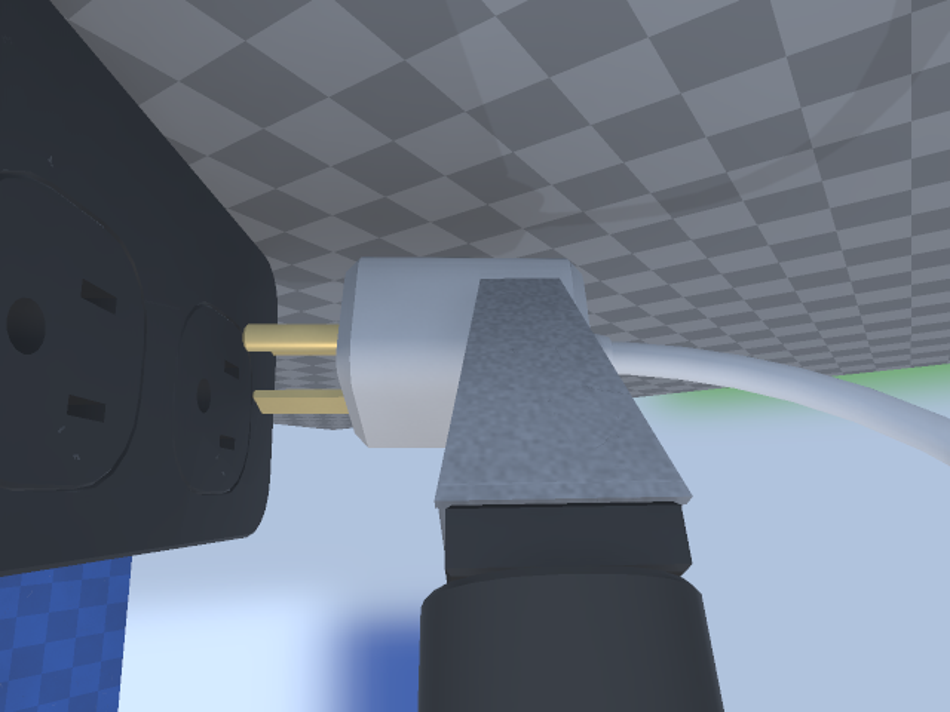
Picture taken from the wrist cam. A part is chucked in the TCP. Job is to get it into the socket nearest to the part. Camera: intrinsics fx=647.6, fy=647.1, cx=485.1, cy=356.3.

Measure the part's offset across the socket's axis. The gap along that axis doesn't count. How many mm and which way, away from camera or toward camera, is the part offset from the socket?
6.5 mm away from the camera.
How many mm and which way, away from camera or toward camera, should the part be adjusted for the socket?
6.5 mm toward the camera.
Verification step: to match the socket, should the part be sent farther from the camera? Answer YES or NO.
NO
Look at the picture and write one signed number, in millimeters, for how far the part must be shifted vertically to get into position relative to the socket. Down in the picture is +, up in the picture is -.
+7.5 mm
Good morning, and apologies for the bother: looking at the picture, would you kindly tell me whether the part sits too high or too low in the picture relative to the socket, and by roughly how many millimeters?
Too high, by 7.5 mm
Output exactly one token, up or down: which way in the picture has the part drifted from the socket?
up
